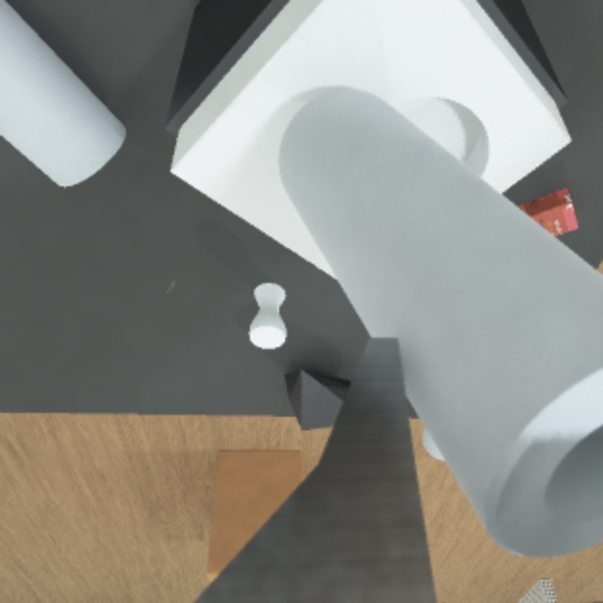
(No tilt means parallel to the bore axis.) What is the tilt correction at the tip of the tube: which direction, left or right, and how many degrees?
Right, 17.4°

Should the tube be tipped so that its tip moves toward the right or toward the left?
Its tip should move toward the right.

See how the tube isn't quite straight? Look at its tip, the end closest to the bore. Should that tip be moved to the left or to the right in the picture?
Right

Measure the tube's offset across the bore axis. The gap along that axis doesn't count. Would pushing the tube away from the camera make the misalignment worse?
No

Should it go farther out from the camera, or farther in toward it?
Farther out from the camera, 10 mm.

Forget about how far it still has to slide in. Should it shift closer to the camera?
No

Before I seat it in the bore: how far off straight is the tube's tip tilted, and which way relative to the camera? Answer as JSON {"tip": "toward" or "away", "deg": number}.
{"tip": "away", "deg": 12.2}

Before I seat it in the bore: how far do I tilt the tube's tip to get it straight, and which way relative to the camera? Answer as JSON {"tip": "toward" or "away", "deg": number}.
{"tip": "toward", "deg": 12.2}

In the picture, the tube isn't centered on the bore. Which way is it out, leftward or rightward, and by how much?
Leftward, 24 mm
